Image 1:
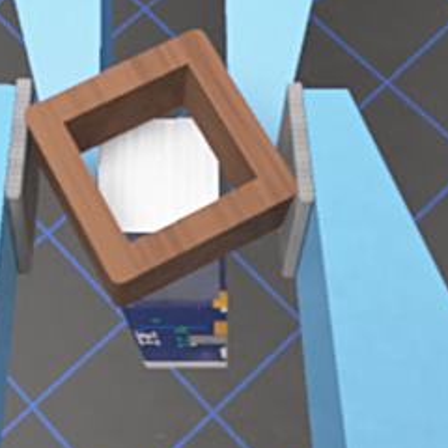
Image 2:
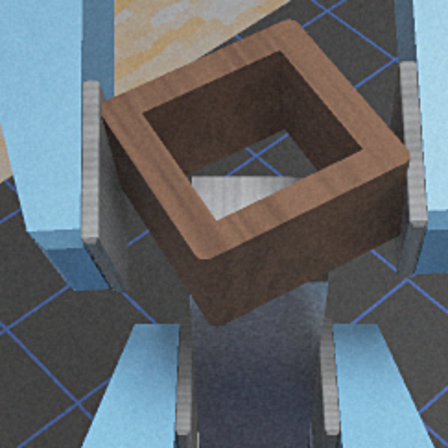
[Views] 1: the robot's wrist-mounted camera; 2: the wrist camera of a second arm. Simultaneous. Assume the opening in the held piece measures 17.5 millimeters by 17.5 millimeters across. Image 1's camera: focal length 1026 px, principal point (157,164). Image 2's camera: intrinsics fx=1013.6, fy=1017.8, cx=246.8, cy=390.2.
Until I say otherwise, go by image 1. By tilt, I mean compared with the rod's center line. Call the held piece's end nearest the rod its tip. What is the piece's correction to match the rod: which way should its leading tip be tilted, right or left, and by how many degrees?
Right, 5 degrees
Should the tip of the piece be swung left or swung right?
It should be swung right.
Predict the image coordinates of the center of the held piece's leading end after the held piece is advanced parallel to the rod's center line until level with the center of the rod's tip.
(158,189)
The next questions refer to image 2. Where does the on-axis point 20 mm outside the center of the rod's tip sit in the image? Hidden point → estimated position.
(261,96)
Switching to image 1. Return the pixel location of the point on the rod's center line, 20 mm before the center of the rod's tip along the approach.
(147,118)
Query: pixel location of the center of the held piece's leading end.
(157,185)
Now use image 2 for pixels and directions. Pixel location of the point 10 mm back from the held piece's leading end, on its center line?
(251,147)
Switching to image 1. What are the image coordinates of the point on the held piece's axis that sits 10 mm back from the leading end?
(159,157)
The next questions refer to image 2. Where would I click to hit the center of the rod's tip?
(257,227)
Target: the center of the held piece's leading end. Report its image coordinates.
(257,206)
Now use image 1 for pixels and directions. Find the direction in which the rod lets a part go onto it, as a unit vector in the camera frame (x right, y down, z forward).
[0.06, 0.33, 0.94]
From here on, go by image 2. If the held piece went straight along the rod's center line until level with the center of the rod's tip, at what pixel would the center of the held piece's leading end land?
(257,214)
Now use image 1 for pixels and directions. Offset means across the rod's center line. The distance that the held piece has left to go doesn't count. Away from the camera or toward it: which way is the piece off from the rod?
toward
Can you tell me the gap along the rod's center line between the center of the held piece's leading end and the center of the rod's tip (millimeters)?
1.3
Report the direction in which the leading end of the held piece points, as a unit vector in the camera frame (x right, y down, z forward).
[-0.02, 0.37, 0.93]
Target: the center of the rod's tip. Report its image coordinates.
(158,174)
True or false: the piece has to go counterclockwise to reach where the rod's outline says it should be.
False.
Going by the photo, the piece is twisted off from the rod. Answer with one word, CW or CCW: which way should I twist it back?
CW
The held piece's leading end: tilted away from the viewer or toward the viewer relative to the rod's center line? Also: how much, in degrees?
1 degree toward
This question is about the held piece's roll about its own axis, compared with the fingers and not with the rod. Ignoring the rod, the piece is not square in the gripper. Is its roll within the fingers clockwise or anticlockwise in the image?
Anticlockwise
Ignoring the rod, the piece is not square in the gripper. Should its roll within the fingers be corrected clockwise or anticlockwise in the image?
Clockwise
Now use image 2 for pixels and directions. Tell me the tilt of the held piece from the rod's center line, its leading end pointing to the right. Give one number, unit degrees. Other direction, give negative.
5
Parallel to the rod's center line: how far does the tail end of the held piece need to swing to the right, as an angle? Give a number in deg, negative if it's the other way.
5
